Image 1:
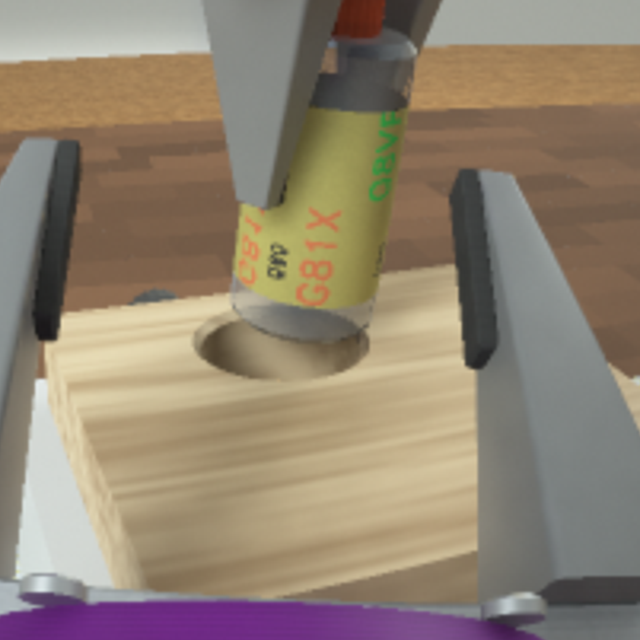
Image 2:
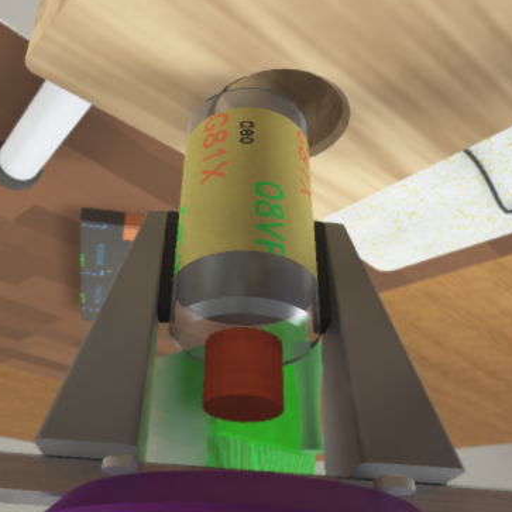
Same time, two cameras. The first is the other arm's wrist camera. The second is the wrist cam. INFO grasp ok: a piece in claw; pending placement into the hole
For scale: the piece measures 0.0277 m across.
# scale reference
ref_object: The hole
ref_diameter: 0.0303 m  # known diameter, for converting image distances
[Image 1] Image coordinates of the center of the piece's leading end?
(300, 314)
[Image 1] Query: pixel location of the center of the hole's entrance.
(281, 340)
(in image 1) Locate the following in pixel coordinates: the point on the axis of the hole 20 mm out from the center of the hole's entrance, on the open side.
(283, 240)
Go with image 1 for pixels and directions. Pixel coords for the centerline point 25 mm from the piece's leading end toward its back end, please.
(318, 193)
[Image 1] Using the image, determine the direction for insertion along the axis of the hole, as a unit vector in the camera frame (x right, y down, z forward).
[0.01, 0.94, 0.33]
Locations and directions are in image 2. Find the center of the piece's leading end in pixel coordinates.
(246, 129)
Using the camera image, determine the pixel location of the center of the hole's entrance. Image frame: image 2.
(277, 121)
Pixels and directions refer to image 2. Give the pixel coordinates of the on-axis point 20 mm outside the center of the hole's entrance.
(280, 191)
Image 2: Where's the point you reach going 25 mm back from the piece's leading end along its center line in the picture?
(245, 211)
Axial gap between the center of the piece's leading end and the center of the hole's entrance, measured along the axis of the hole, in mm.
2.4 mm
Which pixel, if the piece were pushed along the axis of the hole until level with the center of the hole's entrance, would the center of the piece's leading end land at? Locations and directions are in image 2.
(246, 121)
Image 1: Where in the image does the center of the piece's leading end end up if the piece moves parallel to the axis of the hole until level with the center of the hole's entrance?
(299, 326)
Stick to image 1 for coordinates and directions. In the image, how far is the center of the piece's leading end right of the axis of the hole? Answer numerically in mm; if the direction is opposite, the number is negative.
3.4
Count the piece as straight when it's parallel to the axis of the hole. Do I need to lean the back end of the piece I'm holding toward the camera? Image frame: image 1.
No.
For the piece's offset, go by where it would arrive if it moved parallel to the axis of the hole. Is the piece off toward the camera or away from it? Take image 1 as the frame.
away
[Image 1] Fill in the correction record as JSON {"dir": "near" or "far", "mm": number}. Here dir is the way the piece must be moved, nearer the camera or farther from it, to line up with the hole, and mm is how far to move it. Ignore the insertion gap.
{"dir": "near", "mm": 6.5}
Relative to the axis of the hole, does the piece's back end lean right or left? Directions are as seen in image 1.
Right
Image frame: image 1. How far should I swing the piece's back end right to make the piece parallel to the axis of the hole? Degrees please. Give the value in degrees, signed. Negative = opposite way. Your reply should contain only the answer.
-6
